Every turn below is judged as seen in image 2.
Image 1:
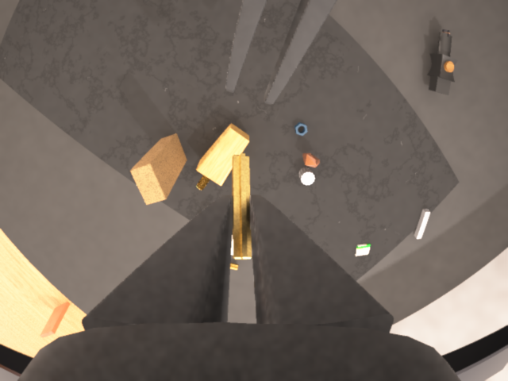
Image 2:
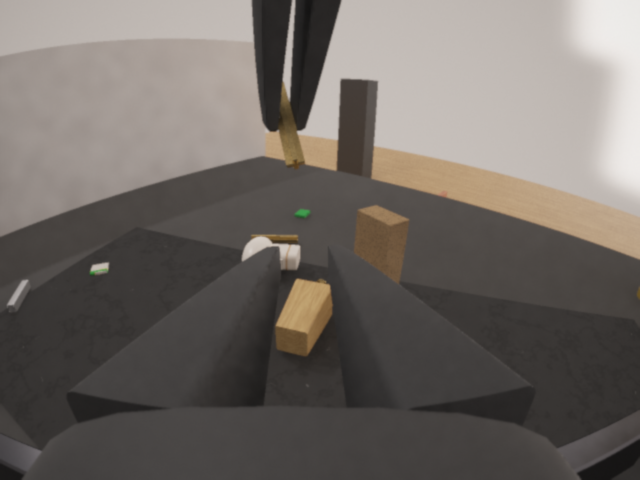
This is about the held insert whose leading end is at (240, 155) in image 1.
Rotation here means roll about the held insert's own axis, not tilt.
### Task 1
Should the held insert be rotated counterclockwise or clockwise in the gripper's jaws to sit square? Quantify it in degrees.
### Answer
Clockwise, 17°

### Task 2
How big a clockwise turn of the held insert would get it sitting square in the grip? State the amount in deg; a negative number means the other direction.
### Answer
17
